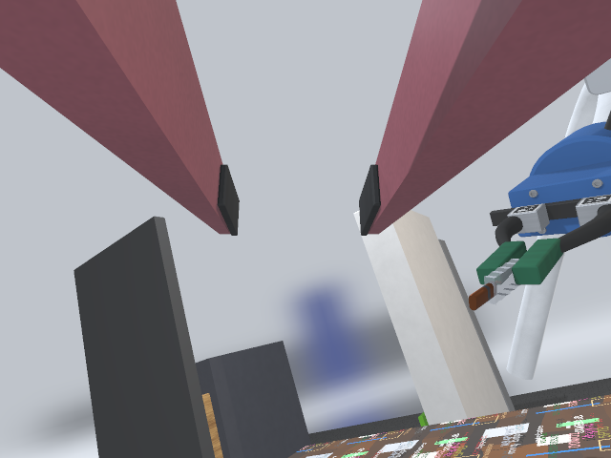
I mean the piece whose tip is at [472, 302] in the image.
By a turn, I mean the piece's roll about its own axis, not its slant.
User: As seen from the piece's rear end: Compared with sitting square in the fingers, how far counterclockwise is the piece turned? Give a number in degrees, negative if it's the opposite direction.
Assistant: 9

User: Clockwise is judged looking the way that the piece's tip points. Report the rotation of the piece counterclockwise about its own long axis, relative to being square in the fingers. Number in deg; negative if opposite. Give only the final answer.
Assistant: 9
